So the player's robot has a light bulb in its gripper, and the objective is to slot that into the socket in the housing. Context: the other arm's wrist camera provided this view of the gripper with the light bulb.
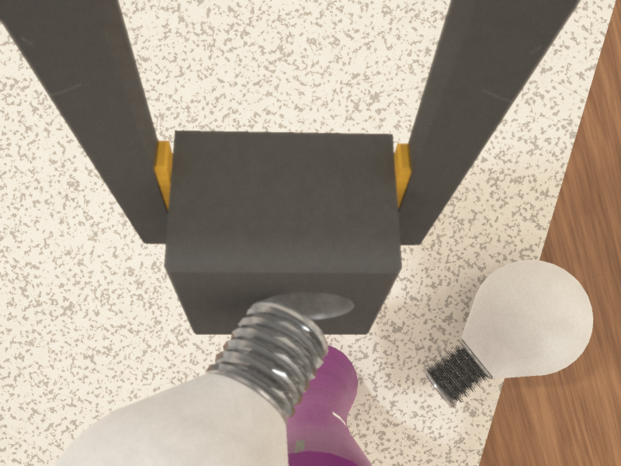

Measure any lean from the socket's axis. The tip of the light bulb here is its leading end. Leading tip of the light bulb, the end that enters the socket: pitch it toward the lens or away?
Toward the lens

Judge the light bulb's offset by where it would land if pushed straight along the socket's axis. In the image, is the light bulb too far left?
Yes

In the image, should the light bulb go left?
No

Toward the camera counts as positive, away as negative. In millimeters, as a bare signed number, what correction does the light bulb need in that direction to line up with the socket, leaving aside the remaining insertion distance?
-2

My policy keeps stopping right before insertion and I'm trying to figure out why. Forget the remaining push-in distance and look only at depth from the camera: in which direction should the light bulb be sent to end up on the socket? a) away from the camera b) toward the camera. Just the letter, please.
a

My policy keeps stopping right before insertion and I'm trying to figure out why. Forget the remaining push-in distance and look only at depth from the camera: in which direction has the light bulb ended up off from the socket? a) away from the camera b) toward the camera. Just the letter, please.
b

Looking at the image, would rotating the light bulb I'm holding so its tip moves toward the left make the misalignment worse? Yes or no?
No

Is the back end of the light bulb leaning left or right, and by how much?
Left, 28°
